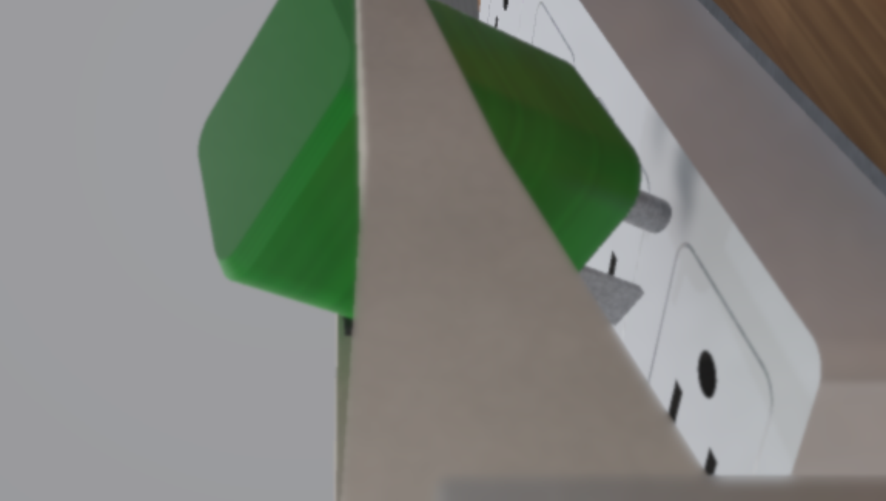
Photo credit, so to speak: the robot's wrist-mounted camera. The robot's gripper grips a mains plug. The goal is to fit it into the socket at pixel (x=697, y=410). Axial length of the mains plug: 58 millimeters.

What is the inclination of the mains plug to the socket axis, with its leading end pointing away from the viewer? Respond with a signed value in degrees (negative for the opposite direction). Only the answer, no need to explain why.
26
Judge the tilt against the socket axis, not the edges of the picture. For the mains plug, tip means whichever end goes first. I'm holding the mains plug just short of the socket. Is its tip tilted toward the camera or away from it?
Away from the camera.
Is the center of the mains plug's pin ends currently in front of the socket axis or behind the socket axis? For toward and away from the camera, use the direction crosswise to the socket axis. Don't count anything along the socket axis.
behind
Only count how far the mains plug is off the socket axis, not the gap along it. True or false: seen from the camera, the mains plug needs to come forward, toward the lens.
True
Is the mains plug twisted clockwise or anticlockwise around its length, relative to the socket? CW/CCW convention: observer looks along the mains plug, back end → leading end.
clockwise
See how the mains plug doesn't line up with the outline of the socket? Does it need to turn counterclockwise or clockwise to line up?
counterclockwise
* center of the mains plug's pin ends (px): (633, 248)
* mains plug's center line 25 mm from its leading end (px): (490, 193)
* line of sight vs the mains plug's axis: 48 deg
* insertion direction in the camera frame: [1.00, 0.01, 0.03]
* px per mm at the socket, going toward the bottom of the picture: 8.1
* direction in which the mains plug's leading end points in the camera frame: [0.85, 0.33, 0.41]
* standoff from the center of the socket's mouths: 0.005 m
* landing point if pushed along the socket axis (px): (669, 249)
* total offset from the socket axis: 0.022 m
